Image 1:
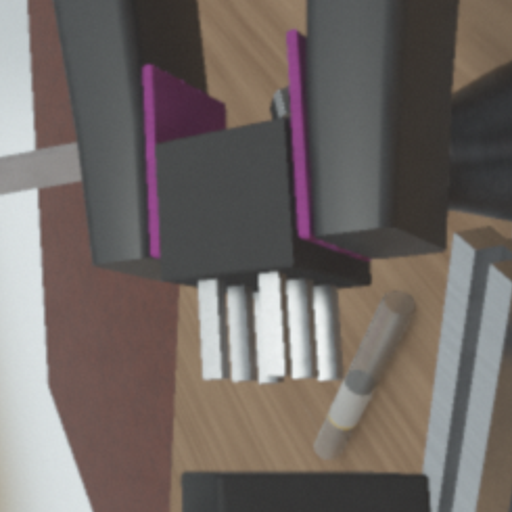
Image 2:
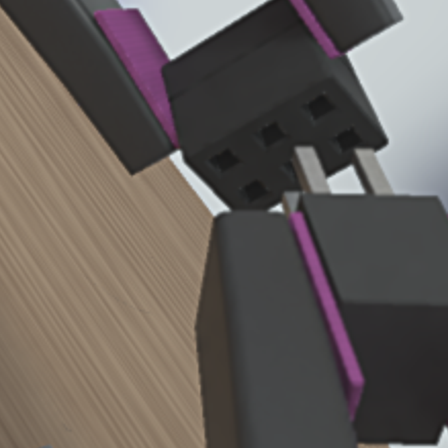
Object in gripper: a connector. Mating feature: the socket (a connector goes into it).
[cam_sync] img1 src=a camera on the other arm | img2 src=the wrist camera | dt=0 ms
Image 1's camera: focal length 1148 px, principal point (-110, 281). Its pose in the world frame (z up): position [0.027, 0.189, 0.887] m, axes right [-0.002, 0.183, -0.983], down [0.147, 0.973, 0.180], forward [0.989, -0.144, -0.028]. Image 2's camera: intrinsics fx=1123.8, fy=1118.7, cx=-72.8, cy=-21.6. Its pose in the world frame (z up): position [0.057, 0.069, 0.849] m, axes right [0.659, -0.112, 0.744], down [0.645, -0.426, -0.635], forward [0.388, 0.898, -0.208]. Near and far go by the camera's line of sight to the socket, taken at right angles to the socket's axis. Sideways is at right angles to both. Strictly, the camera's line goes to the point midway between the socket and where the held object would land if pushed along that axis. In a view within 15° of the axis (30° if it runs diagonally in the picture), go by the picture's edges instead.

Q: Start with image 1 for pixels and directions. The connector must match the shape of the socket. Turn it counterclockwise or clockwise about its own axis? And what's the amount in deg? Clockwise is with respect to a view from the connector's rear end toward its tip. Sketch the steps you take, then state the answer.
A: Across its tip, its midline runs from (236, 381) to (315, 377)
Matched to the socket, that would run from (262, 381) to (289, 376)
So it's rolled about 48° counterclockwise
So: 48° clockwise

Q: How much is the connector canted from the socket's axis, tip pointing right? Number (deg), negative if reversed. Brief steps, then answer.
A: Tip at (275, 379)
30 mm back along its center line: (260, 148)
If it were straight, that would be at (264, 149)
The difference has a component of 3.1 px left
At about 8.07 px/mm, that's 3.1 / 8.07 = 0.4 mm
Its rear end leans asin(0.4 / 30) = 1° that way, so its tip points right
So: 1

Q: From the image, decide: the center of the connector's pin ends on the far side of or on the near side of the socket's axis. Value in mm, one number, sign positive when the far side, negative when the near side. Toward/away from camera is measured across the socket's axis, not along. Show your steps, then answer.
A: Image 1: tip at (275, 379), socket at (298, 472)
Image 2: tip at (320, 199), socket at (285, 152)
Let g be the gap along the axis, d the offset away from image 1's camera, and s the offset to the right in image 1
s ≈ -2.1 mm
In image 1 it looks 11.6 mm out along the axis: 1.0 g + 0.02 d = 11.6
In image 2 it looks 7.4 mm out along the axis: 0.69 g + 0.73 d - 0.02 s = 7.4
Solving: g = 11.6 mm, d = -0.9 mm
So: -0.9

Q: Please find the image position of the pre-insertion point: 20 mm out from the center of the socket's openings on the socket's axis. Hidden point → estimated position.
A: (289, 314)

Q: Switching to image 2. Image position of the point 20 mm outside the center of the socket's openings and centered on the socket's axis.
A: (322, 252)

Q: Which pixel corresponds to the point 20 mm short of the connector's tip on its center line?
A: (365, 311)

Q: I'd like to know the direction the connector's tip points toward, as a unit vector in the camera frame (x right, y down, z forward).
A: [0.02, -0.52, 0.85]

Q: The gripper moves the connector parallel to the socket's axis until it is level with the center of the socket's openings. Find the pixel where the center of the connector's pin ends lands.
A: (298, 144)

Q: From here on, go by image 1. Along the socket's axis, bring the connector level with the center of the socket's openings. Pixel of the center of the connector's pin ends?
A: (279, 472)
